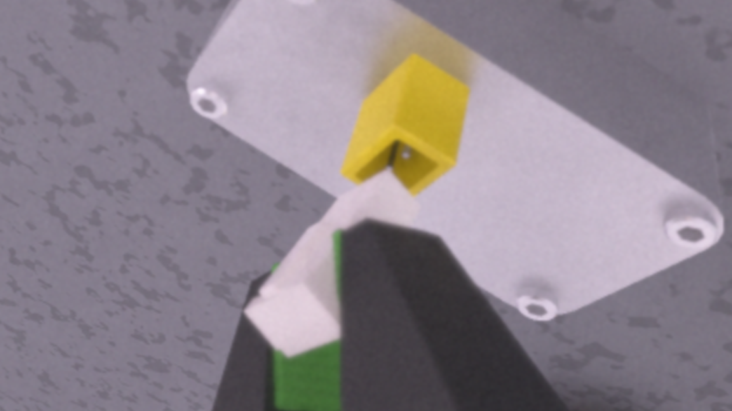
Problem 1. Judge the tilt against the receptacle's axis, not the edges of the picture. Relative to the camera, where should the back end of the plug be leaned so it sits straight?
Away from the camera
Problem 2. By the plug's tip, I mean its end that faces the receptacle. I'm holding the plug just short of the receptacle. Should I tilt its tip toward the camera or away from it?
Toward the camera.
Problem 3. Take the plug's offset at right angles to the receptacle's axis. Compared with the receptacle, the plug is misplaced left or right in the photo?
Left
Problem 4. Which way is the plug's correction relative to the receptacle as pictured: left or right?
Right
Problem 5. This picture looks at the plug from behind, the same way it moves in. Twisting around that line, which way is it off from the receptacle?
Clockwise.
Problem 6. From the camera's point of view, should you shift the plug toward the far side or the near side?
The near side
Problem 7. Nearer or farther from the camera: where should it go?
nearer
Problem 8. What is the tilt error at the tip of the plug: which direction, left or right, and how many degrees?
Right, 15°
